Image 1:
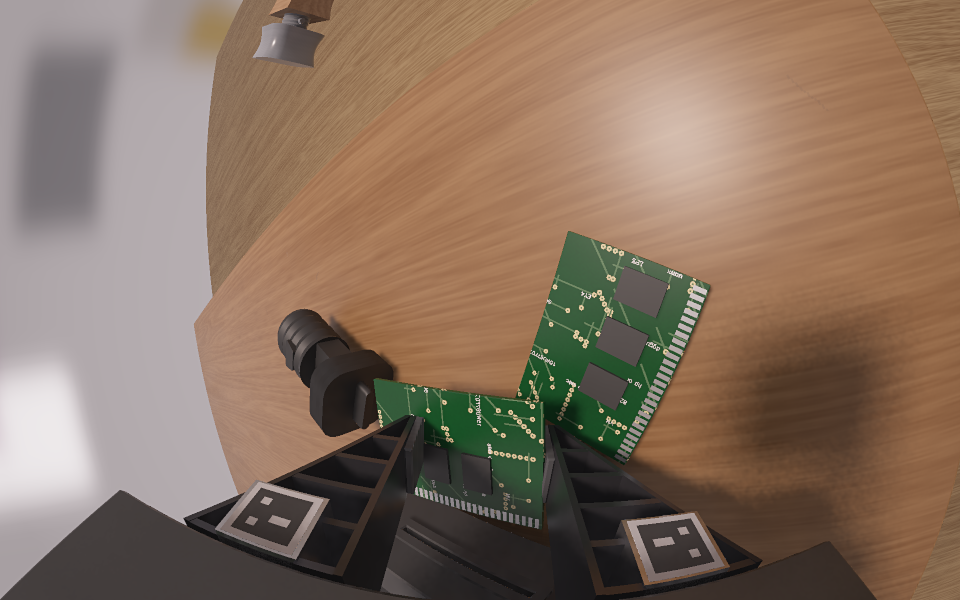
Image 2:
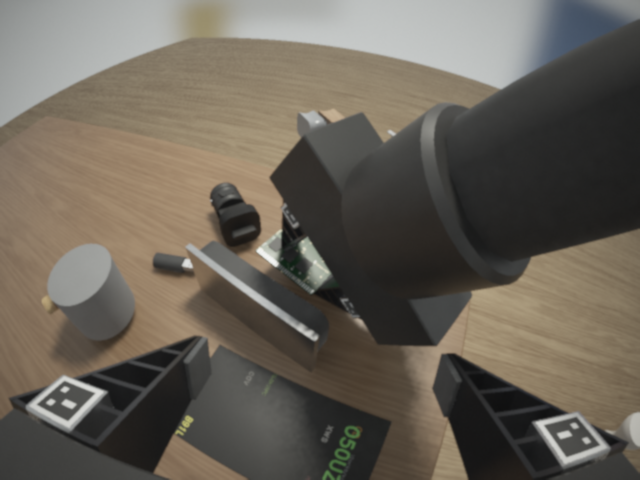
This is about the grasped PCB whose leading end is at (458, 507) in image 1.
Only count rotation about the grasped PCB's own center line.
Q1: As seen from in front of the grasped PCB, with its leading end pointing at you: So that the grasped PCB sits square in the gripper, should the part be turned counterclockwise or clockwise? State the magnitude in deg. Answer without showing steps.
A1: 25.7° clockwise
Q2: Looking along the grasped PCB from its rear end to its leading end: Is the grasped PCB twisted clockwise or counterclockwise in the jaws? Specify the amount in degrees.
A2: 25.7° clockwise
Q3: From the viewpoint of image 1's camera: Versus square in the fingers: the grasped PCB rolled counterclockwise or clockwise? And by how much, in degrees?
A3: 25.7° clockwise
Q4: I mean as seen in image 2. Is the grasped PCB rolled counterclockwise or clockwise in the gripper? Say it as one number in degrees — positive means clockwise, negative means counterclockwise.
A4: -25.7
